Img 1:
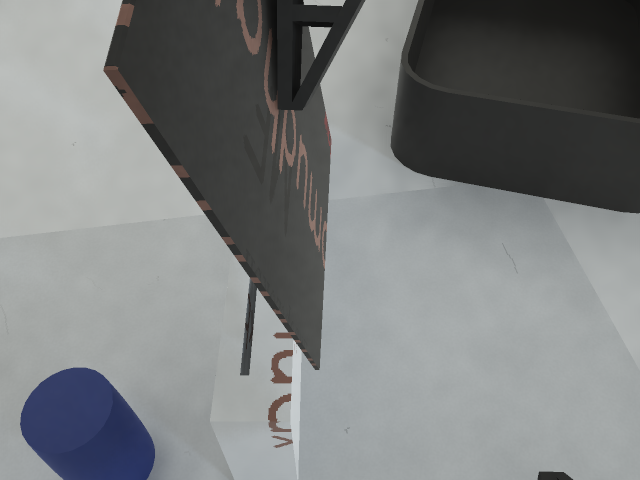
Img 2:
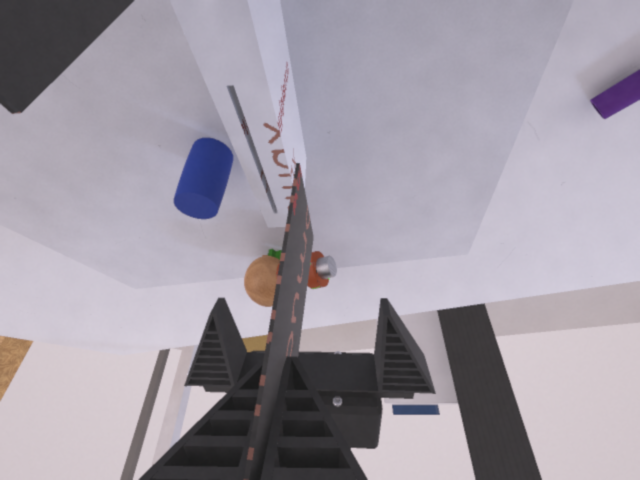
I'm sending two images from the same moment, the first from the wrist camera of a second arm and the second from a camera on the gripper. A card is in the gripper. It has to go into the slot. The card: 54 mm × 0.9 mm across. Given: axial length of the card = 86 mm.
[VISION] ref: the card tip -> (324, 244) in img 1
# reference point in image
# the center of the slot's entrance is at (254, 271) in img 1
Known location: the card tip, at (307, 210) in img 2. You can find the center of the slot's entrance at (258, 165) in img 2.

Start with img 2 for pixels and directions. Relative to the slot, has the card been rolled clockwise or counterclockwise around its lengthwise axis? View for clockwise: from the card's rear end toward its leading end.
Clockwise
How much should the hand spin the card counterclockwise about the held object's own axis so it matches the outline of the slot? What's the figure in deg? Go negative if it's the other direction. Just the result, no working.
3.9
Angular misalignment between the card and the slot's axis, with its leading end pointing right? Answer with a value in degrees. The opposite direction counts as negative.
3.3
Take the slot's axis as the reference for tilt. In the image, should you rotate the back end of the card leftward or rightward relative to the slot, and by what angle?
Rightward, 3.3°
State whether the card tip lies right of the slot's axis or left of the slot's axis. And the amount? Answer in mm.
Right, 17.9 mm
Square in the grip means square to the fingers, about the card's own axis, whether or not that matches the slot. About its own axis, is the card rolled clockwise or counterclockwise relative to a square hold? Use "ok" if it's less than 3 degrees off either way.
ok
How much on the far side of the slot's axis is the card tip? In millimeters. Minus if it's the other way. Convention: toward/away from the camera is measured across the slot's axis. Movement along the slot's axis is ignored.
0.2
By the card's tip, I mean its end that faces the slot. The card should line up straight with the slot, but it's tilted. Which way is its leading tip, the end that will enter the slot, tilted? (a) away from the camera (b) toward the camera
b
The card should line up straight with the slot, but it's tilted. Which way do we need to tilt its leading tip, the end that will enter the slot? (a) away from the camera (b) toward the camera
a
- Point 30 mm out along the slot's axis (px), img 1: (240, 185)
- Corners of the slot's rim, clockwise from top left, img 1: (258, 191), (265, 191), (249, 373), (240, 373)
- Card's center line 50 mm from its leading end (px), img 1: (277, 95)
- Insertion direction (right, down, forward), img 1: [0.00, 0.63, 0.77]
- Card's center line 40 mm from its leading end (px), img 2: (289, 339)
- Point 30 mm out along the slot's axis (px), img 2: (245, 236)
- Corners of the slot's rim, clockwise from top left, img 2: (226, 87), (234, 86), (278, 212), (273, 213)
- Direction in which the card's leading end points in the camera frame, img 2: [0.12, -0.95, 0.30]
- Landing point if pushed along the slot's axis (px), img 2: (309, 173)
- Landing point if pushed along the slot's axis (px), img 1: (324, 288)
